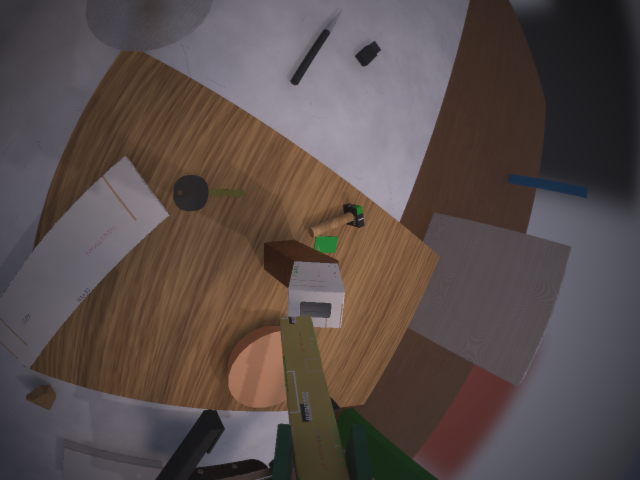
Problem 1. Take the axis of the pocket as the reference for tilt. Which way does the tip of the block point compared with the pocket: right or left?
Left
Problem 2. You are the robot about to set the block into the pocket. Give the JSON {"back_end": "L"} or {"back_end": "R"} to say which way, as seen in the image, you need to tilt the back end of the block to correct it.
{"back_end": "L"}
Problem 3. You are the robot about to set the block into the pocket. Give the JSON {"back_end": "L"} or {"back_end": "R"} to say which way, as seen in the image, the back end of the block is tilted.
{"back_end": "R"}
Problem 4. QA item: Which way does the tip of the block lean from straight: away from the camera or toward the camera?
The tip leans 10° toward the camera.
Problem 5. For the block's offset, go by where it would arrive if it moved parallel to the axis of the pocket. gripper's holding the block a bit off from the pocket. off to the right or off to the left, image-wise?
to the left
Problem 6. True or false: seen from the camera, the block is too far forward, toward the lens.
False
